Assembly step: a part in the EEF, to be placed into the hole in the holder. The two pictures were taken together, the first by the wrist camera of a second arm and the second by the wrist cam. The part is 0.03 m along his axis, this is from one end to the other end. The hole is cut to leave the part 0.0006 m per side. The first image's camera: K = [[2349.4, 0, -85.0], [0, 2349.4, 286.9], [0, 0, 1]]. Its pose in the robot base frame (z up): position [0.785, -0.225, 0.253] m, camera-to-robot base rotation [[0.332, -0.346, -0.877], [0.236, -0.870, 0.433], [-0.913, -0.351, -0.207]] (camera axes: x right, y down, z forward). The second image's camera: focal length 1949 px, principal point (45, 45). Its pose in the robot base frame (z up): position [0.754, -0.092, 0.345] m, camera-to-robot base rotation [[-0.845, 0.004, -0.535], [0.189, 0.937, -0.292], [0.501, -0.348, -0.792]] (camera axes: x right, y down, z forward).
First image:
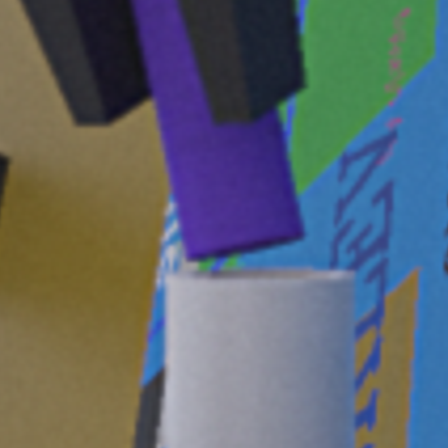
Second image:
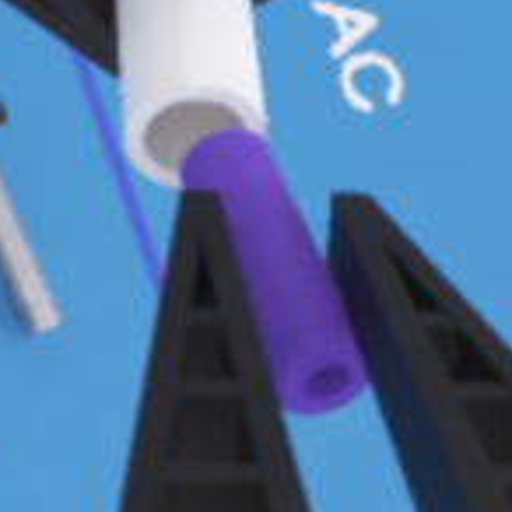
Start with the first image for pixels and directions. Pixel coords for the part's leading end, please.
(245, 248)

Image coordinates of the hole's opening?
(260, 274)

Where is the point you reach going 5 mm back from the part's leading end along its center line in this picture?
(233, 187)

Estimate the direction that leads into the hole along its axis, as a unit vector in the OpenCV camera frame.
[0.01, 1.00, 0.07]

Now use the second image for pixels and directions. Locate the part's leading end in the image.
(223, 163)

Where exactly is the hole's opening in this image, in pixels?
(194, 137)

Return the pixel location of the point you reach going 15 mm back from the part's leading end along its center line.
(272, 268)

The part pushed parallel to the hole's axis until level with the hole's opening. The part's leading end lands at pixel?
(222, 151)

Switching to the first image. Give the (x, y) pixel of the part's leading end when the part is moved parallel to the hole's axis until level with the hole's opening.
(245, 271)

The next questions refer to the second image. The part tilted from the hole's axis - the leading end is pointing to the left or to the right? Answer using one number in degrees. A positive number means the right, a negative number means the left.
-14

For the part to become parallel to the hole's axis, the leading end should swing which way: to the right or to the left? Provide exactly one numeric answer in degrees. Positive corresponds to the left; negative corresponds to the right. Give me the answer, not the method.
-14

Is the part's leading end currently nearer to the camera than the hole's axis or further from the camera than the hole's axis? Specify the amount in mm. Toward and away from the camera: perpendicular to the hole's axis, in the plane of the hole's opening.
2 mm further

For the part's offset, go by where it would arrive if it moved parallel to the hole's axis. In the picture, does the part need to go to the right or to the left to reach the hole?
It needs to go to the left.

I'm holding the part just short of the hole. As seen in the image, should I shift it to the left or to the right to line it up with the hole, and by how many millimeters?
To the left, 3 mm
